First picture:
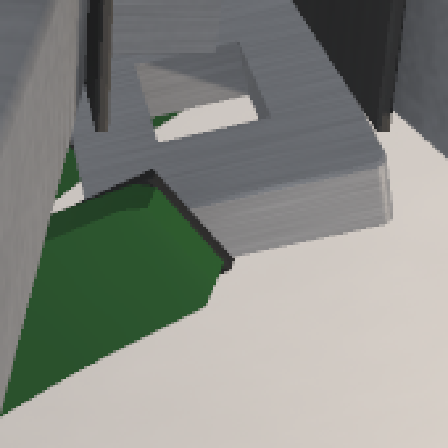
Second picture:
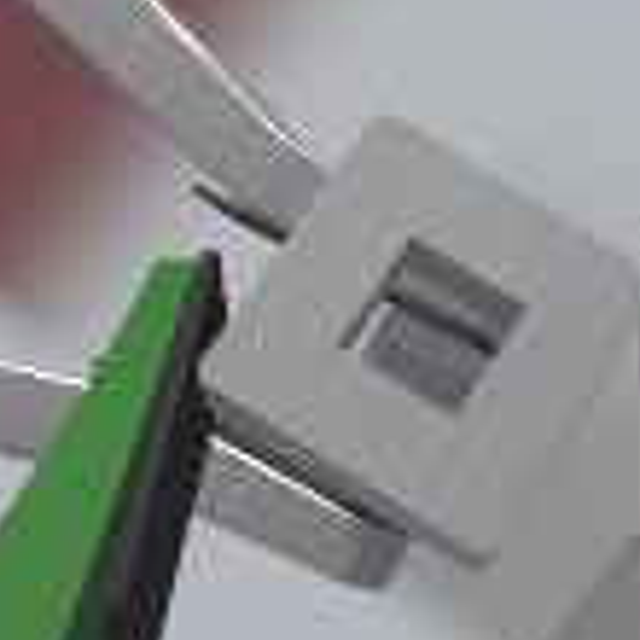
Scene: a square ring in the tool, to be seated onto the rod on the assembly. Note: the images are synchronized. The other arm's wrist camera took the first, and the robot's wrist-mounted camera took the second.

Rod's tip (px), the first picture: x=150, y=28
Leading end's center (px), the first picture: x=199, y=89
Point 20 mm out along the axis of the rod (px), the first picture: x=135, y=182
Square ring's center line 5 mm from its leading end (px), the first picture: x=207, y=125
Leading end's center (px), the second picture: x=426, y=354
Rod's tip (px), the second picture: x=408, y=419
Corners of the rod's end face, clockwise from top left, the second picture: x=391, y=357, x=470, y=400, x=426, y=480, x=347, y=437
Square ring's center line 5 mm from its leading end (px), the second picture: x=430, y=336
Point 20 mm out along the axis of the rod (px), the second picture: x=382, y=406
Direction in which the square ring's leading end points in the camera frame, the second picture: [-0.16, 0.32, 0.94]
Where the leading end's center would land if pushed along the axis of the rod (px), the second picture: x=433, y=361
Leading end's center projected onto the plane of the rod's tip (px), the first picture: x=207, y=31
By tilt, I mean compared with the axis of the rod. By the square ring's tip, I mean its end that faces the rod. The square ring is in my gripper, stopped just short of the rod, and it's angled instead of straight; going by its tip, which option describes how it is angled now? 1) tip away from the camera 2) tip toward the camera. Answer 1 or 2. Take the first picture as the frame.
2
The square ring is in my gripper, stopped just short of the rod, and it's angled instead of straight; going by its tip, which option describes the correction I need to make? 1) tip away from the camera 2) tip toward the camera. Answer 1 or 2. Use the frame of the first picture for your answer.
1
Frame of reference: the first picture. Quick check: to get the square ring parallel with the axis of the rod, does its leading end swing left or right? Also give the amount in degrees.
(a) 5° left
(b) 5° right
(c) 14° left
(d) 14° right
d
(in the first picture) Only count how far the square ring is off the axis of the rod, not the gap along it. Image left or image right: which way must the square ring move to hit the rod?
Image left
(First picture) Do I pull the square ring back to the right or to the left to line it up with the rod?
left
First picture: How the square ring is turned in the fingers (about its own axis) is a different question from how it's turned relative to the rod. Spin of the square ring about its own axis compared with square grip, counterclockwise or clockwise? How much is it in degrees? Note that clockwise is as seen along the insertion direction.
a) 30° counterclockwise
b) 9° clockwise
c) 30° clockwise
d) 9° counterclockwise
c
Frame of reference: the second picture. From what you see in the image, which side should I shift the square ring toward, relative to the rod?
The left
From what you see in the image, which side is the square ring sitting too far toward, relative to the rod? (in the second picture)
The right
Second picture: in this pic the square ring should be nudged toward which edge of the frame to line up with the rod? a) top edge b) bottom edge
b
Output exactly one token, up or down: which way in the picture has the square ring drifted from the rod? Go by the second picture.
up
